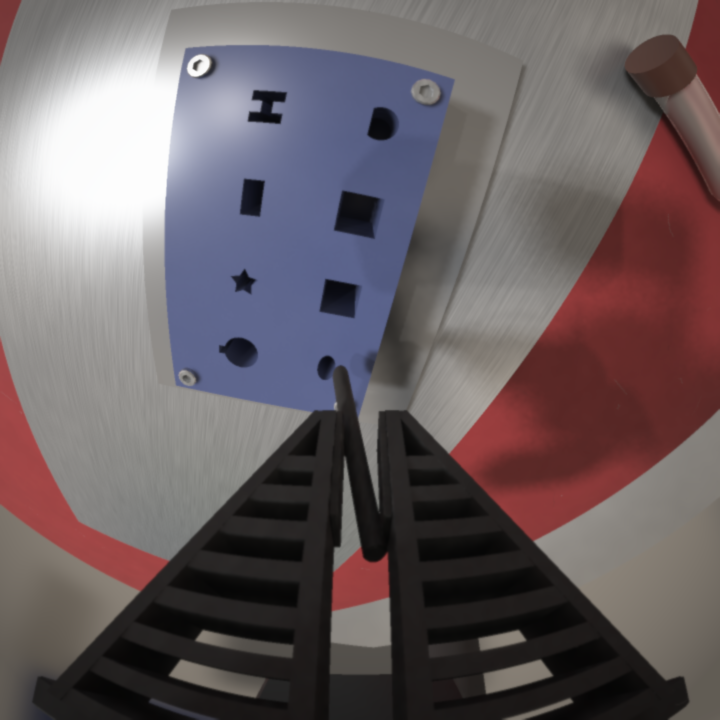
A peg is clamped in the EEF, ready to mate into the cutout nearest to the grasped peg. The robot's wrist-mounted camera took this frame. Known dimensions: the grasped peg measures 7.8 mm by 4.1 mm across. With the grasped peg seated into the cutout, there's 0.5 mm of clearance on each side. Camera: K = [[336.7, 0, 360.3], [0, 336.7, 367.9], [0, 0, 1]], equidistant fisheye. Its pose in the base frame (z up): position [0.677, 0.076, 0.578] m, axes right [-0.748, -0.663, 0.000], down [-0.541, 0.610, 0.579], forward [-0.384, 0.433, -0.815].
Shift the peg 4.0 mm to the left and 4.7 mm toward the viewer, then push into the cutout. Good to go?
Not yet. That move goes the wrong way. Tilt the peg's back end 9° to the left, pivoting on its tip. Twist it 12° clockwise, as seen from its back end. Shift the peg 4.0 mm to the left and 4.7 mm away from the viewer. Then guide it straight in.

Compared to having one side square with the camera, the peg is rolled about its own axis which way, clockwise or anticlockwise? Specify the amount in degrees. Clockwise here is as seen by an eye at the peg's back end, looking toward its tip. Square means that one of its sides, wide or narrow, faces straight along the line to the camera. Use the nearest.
clockwise, 6°

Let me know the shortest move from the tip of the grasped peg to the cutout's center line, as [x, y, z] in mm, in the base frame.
[0.8, 6.1, 0.0]

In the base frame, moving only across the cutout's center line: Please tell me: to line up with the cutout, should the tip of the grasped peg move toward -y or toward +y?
+y

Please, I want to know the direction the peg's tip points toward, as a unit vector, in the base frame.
[0.15, 0.08, -0.99]
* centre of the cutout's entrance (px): [326, 368]
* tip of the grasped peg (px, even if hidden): [340, 376]
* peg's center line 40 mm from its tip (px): [368, 520]
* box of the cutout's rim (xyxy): [317, 355, 335, 380]
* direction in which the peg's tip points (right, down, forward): [-0.16, -0.60, 0.78]
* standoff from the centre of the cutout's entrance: 9.4 mm
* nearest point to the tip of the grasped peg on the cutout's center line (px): [323, 389]
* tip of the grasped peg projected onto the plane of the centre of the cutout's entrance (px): [342, 356]
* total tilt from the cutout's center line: 9°
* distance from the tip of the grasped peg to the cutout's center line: 6.2 mm
